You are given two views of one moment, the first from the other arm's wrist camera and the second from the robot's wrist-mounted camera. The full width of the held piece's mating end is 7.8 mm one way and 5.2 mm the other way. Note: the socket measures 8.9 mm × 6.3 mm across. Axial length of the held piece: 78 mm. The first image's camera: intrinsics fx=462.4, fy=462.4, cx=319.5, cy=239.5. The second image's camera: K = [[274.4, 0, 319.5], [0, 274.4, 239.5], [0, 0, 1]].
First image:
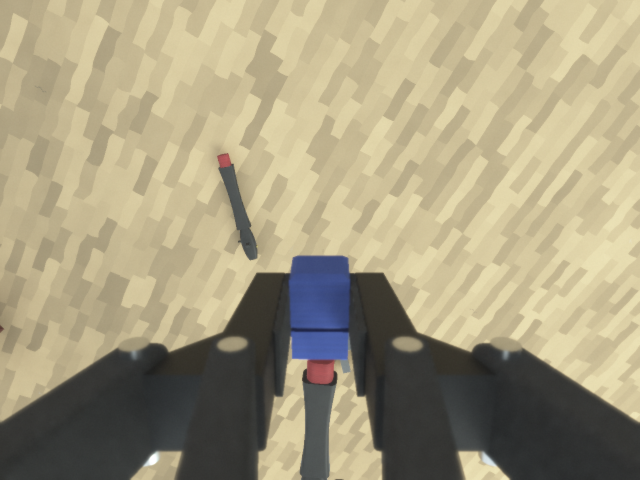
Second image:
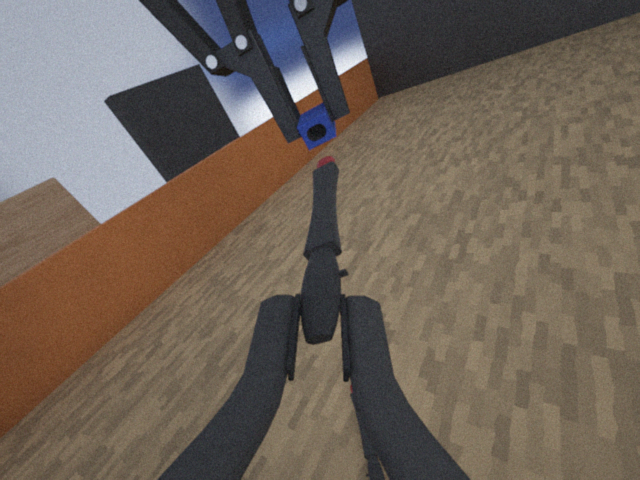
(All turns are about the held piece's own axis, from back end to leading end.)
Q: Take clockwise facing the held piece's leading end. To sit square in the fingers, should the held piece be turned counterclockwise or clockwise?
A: Counterclockwise
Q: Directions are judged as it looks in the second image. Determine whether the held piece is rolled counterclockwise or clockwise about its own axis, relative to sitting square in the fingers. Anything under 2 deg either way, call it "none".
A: Counterclockwise
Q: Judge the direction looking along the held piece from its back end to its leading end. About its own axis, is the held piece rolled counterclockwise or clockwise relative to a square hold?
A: Counterclockwise
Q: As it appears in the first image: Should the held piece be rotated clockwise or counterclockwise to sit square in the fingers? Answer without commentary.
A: Counterclockwise
